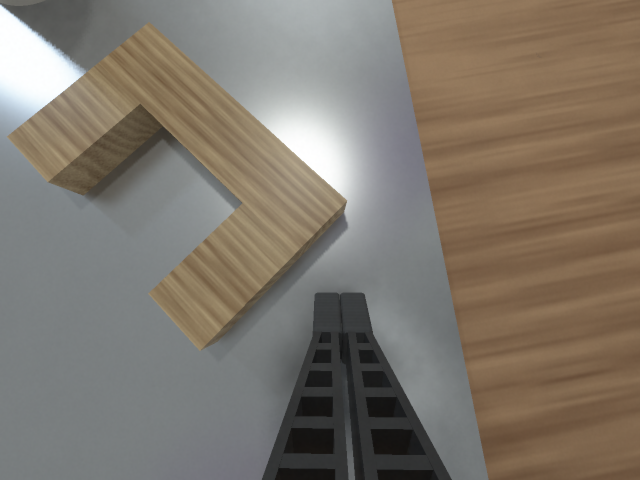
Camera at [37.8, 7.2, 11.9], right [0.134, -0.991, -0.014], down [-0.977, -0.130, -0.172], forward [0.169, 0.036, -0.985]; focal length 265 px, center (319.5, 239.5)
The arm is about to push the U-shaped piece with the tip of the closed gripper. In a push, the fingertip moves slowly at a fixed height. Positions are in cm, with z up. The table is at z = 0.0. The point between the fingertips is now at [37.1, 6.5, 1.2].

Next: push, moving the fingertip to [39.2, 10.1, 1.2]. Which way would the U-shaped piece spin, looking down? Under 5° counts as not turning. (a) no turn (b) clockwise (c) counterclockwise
a

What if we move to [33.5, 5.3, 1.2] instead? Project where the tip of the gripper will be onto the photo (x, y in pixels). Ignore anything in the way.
[360, 412]

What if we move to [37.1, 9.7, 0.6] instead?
[261, 296]

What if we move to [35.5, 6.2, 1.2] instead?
[341, 352]

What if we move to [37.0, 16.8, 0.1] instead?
[108, 274]
